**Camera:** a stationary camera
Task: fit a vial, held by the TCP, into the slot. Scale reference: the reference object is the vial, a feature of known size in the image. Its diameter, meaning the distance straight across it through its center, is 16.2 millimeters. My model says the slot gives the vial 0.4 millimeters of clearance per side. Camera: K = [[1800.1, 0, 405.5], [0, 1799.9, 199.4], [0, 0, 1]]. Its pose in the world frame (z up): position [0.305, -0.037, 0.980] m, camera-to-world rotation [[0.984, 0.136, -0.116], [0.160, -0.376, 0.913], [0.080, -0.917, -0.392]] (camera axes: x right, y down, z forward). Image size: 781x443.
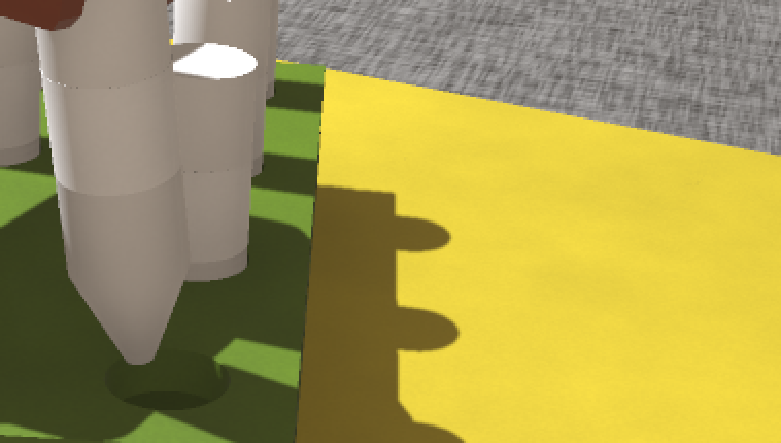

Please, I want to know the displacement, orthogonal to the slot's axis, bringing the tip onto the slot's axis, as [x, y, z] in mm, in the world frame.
[4.4, -1.4, 0.0]

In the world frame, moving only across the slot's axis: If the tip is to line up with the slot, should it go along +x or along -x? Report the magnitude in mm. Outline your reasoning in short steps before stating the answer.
Move right ≈ 3.8 mm, along [0.96, 0.27, 0.00]
Move to the far side ≈ -2.5 mm, along [-0.27, 0.96, 0.00]
x: 3.8 × 0.96 + -2.5 × -0.27 = 4.3 mm
Answer: 4.3 mm +x

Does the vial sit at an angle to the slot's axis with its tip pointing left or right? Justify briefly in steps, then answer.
Tip at [139, 356]
50 mm back along its center line: [101, 16]
If it were straight, that would be at [148, 4]
The difference has a component of 46.4 px left
At about 8.15 px/mm, that's 46.4 / 8.15 = 5.7 mm
Its upper end leans asin(5.7 / 50) = 7° that way, so its tip points right
Answer: right

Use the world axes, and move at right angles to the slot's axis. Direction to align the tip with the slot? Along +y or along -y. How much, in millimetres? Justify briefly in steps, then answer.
Move right ≈ 3.8 mm, along [0.96, 0.27, 0.00]
Move to the far side ≈ -2.5 mm, along [-0.27, 0.96, 0.00]
y: 3.8 × 0.27 + -2.5 × 0.96 = -1.4 mm
Answer: 1.4 mm -y

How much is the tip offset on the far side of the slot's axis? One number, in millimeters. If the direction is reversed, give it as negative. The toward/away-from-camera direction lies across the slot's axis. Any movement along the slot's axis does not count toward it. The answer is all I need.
+2.5

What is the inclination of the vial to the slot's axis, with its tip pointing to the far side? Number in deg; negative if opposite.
+5

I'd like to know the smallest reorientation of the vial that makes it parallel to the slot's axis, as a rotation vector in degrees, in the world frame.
[-6, 5, 0]

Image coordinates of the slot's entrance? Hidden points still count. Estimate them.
[167, 378]

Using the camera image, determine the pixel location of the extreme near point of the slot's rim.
[167, 410]

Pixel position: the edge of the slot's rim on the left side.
[104, 377]

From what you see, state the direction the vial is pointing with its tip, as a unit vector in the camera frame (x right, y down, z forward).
[0.02, 0.88, 0.48]

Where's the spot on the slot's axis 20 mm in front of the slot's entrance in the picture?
[172, 245]

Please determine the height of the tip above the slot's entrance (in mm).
2.0

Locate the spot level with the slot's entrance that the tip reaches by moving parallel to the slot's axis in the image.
[139, 369]

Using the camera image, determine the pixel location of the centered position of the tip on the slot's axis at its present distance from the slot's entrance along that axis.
[168, 365]
